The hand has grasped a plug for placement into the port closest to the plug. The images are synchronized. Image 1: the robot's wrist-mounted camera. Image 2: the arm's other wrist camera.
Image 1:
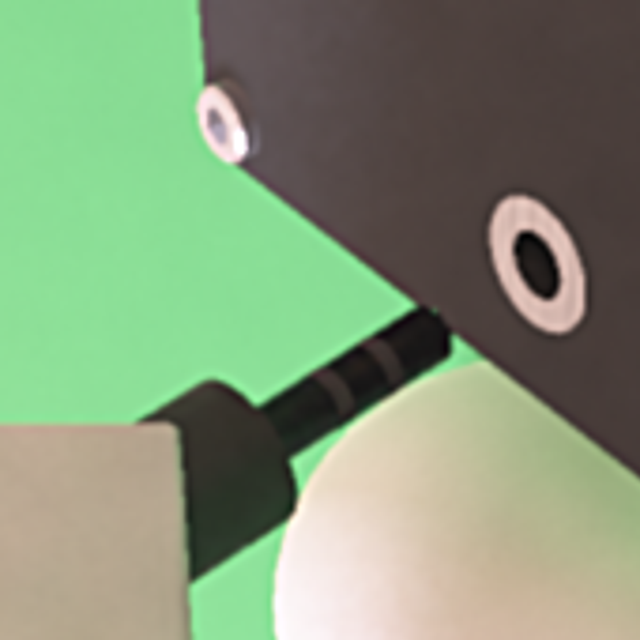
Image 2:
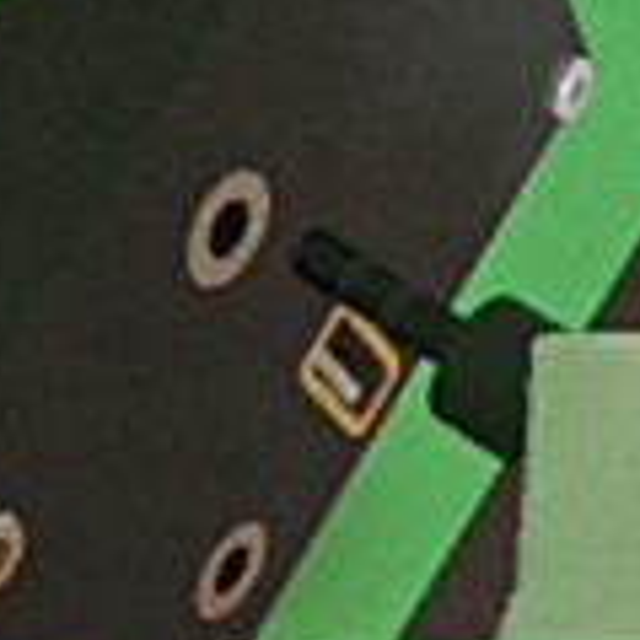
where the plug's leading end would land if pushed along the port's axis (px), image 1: (530, 285)

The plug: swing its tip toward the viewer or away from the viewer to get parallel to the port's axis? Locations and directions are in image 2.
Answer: toward

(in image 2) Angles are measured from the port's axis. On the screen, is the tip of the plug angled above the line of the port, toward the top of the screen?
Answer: Yes

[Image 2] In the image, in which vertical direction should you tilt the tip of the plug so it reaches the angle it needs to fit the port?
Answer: Down
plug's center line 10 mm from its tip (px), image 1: (300, 415)
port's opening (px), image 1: (537, 264)
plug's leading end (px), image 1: (438, 329)
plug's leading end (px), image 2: (304, 248)
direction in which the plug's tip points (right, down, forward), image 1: [0.80, -0.51, 0.31]
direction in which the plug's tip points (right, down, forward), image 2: [-0.80, -0.51, 0.30]
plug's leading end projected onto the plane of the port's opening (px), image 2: (223, 210)

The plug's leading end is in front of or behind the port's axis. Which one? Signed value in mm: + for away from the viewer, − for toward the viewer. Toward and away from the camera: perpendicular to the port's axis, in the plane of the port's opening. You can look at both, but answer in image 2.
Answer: -2

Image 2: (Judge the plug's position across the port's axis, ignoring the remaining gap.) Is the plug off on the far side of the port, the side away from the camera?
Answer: No
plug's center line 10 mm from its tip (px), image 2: (425, 326)
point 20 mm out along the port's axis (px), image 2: (491, 354)
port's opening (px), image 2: (228, 228)
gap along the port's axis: 6 mm
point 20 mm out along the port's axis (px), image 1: (232, 409)
